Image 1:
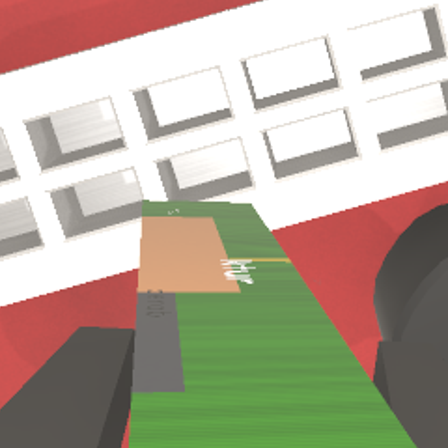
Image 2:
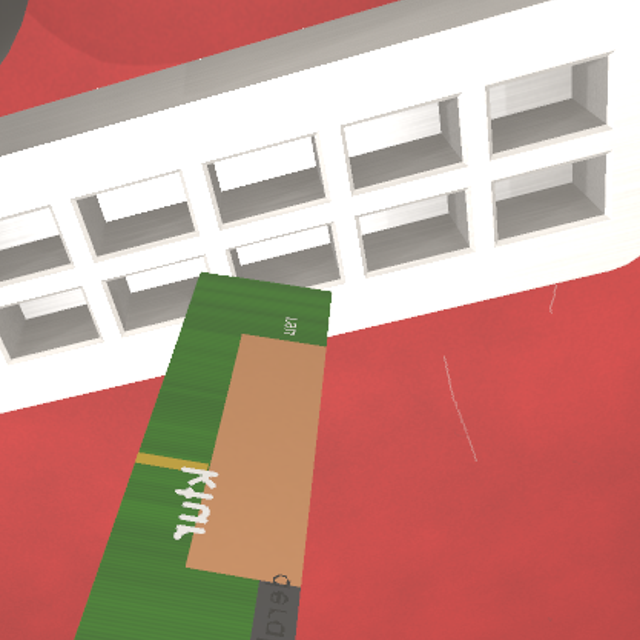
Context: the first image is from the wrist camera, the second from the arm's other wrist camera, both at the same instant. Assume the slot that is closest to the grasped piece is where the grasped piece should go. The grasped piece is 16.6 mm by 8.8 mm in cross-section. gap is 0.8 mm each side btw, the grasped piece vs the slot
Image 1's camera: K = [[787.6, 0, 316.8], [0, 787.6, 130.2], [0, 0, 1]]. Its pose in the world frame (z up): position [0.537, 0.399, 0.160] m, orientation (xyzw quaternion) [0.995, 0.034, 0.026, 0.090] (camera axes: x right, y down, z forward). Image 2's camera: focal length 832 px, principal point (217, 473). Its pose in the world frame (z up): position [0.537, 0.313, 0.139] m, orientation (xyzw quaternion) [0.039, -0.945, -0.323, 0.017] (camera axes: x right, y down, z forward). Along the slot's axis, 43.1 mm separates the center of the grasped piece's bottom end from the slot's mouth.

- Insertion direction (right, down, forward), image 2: [-0.01, -0.61, 0.79]
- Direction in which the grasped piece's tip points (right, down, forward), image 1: [-0.21, -0.09, 0.97]
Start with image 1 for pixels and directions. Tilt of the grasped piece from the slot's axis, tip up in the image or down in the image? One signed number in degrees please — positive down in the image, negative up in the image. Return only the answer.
5
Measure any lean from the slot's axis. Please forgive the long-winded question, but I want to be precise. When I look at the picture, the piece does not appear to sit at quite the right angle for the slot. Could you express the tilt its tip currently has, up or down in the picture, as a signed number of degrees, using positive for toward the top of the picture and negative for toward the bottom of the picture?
-5°
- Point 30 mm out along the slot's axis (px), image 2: (279, 255)
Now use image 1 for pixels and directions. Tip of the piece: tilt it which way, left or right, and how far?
9° to the right
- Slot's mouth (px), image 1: (204, 175)
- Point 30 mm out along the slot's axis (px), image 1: (187, 216)
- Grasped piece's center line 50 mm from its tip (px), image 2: (193, 623)
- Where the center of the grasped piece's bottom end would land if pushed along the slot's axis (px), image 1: (217, 166)
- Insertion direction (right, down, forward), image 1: [-0.05, -0.18, 0.98]
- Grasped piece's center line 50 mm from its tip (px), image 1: (226, 345)
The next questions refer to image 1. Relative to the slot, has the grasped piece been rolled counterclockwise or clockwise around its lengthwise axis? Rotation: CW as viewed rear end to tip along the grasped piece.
Clockwise
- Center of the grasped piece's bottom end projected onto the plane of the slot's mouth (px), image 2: (249, 194)
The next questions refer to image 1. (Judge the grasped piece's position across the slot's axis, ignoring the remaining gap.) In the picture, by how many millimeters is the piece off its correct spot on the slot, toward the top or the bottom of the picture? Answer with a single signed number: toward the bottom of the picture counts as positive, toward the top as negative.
-1.9 mm
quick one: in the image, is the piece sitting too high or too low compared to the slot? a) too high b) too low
a
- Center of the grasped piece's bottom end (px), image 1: (196, 229)
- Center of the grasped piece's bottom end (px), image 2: (262, 310)
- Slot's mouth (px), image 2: (267, 182)
